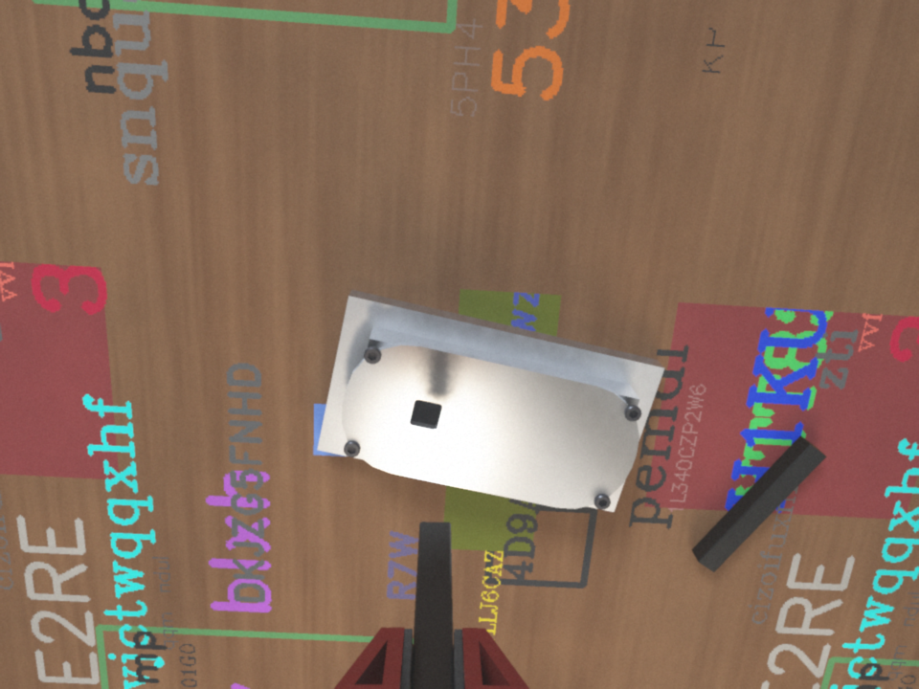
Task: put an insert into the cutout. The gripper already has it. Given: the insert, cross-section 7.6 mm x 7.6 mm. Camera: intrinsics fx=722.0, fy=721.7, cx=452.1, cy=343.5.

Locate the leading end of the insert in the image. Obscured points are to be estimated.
(435, 535)
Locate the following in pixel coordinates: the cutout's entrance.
(426, 414)
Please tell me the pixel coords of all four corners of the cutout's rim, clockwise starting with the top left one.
(415, 399), (442, 405), (436, 430), (409, 424)
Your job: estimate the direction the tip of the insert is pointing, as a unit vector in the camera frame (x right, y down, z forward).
[-0.01, -0.31, 0.95]
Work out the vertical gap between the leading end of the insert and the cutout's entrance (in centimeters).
4.15 cm
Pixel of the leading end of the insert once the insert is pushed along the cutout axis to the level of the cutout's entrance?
(436, 457)
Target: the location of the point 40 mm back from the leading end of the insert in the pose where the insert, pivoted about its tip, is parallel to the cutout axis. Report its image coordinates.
(433, 653)
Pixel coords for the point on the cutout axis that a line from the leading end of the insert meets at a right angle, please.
(422, 485)
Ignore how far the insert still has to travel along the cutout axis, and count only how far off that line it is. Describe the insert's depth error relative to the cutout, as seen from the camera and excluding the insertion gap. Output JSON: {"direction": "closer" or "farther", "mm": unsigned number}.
{"direction": "farther", "mm": 13.6}
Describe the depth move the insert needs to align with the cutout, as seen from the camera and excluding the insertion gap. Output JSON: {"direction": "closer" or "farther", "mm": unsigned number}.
{"direction": "closer", "mm": 13.6}
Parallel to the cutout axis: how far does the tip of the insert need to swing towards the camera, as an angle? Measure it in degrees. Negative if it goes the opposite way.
0
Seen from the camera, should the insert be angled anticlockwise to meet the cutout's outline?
No
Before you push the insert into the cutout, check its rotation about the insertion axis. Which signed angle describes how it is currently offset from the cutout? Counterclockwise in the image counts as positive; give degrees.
+12°
